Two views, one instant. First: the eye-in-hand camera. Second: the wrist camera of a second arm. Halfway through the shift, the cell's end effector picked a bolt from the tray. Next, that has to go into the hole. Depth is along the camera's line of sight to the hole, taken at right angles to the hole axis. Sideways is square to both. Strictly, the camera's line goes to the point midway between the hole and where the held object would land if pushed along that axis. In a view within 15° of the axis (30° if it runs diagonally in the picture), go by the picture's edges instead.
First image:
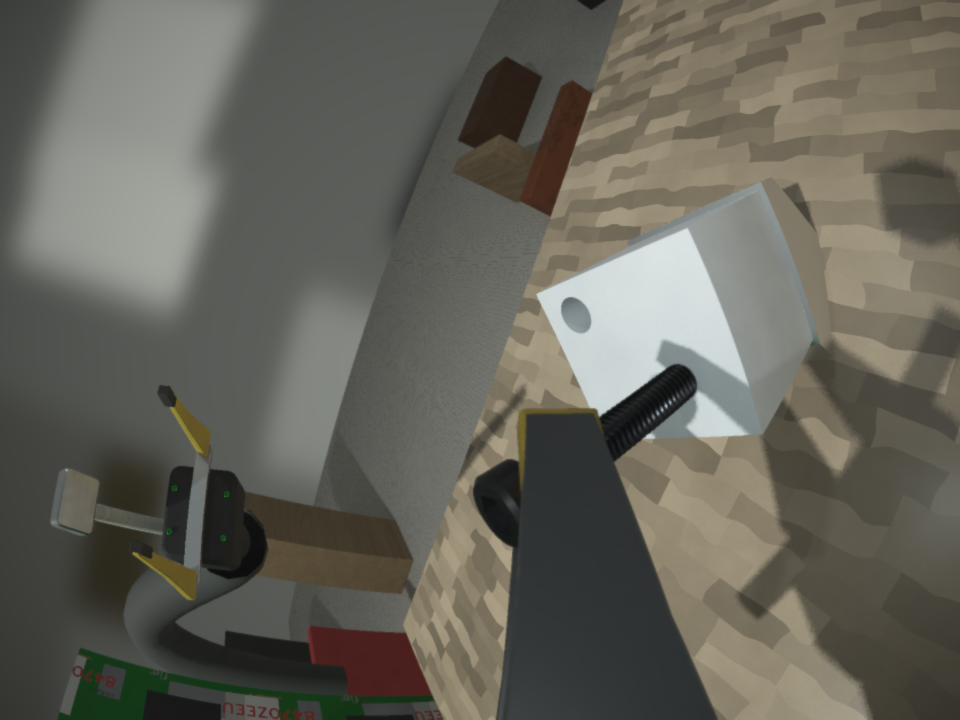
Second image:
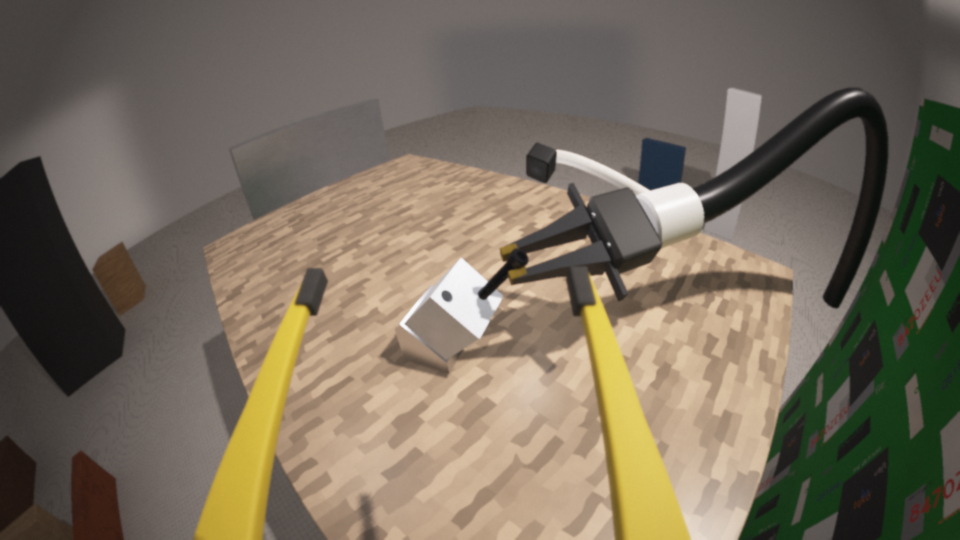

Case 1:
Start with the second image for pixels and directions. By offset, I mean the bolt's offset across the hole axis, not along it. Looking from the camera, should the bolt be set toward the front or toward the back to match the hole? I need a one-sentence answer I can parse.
It should be set toward the front.
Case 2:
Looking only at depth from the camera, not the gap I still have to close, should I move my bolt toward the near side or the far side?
Toward the near side.
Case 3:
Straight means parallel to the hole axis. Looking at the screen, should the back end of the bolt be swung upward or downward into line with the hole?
downward
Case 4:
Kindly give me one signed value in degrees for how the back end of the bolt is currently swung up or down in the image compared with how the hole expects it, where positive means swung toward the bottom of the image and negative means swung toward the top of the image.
-5°
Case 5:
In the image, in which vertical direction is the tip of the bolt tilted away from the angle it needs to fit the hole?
Down
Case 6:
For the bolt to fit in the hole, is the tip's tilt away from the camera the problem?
Yes
